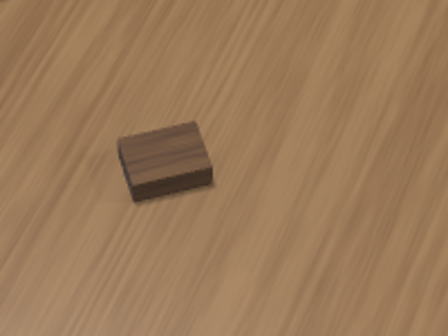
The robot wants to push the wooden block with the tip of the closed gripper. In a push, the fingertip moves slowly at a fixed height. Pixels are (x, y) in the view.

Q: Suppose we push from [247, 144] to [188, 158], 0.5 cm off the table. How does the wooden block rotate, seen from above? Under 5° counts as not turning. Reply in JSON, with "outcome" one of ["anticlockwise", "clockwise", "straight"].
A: {"outcome": "straight"}
